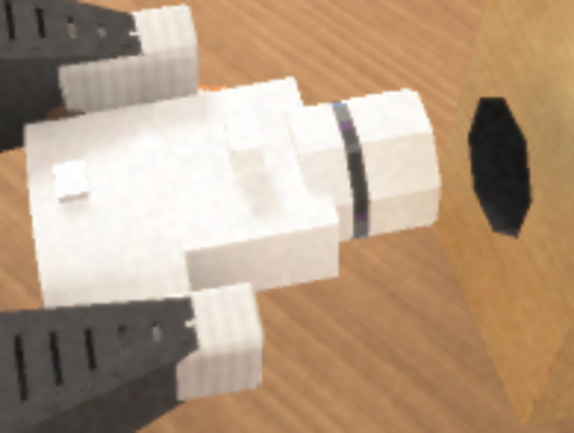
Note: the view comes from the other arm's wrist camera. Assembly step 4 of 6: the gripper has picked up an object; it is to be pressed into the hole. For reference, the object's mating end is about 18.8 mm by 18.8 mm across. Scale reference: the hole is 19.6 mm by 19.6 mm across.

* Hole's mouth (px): (498, 166)
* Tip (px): (420, 155)
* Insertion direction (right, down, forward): [0.98, -0.15, 0.14]
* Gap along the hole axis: 10.7 mm
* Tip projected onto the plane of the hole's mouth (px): (492, 144)
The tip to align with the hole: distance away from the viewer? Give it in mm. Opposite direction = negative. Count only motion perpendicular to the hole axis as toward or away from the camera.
-0.9
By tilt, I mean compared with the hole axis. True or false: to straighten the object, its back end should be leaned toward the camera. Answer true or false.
true
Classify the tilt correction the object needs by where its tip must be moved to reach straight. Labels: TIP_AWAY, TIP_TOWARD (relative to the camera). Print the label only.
TIP_AWAY
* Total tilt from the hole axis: 7°
